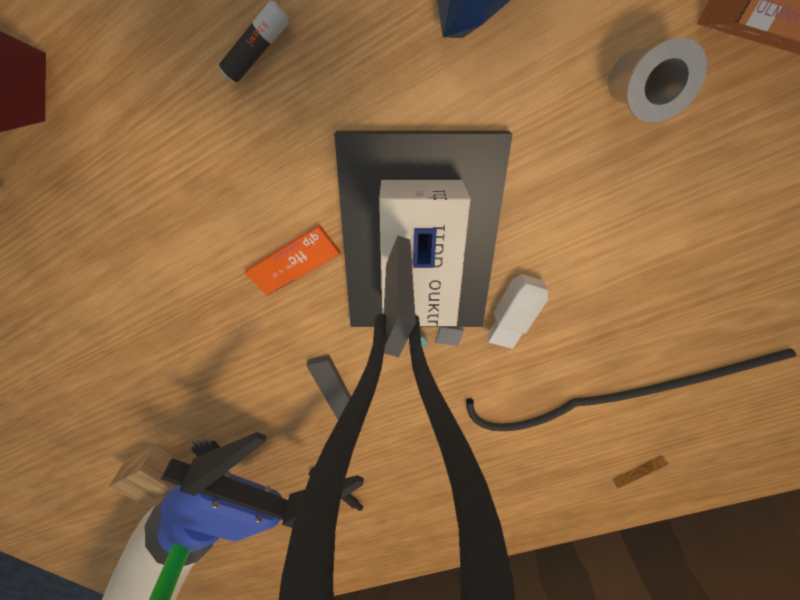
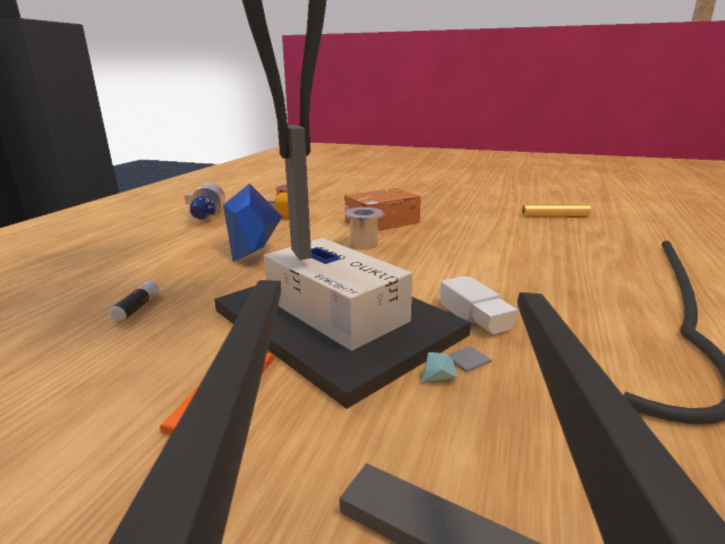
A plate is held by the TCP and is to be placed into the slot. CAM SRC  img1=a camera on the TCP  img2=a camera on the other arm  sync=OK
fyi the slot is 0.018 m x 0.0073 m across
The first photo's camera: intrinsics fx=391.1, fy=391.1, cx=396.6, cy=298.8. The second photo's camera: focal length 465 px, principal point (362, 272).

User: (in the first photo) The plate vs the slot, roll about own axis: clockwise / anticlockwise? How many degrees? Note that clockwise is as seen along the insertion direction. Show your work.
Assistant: Across its tip, its midline runs from (391, 249) to (404, 254)
Matched to the slot, that would run from (391, 252) to (404, 252)
So it's rolled about 20° clockwise
=> Clockwise, 20°
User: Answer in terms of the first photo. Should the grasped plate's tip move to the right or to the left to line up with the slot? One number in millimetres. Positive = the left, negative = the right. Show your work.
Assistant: Tip at (397, 252), slot at (424, 249)
Gap along the axis ≈ 3.5 mm
Pushed straight in, it lands at (397, 248)
Its miss has a component of 26.7 px to the left
Scale that way ≈ 1.93 px/mm
Offset = 26.7 / 1.93 = 13.8 mm
=> -13.8
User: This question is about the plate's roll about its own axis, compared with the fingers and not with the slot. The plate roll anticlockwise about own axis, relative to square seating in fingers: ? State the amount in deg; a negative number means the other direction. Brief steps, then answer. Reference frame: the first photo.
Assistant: Across its tip, its midline runs from (391, 249) to (404, 254)
Square in the fingers, that would run from (391, 252) to (404, 252)
So it's rolled about 20° clockwise
=> -20
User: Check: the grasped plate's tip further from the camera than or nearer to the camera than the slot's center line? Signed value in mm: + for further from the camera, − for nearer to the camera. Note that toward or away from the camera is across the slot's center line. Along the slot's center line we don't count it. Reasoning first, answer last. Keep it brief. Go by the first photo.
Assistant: The first photo: tip at (397, 252), slot at (424, 249)
The second photo: tip at (301, 254), slot at (321, 253)
Let g be the gap along the axis, d the offset away from the first photo's camera, and s the offset to the right in the first photo
s ≈ -13.8 mm
In the first photo it looks -0.5 mm out along the axis: 0.46 g + 0.89 d + 0.07 s = -0.5
In the second photo it looks 0.4 mm out along the axis: 0.93 g - 0.27 d + 0.24 s = 0.4
Solving: g = 3.6 mm, d = -1.3 mm
=> -1.3
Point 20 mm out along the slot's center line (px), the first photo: (427, 268)
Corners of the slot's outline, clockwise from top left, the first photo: (418, 233), (432, 233), (430, 264), (417, 264)
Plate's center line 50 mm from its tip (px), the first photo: (398, 308)
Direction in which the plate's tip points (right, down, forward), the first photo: [0.00, -0.56, 0.83]
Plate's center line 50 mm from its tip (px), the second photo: (295, 164)
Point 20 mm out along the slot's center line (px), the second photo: (319, 220)
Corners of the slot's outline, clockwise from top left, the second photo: (307, 251), (316, 248), (336, 256), (326, 259)
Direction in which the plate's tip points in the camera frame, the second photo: [0.01, 0.92, 0.40]
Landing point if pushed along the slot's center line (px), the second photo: (301, 259)
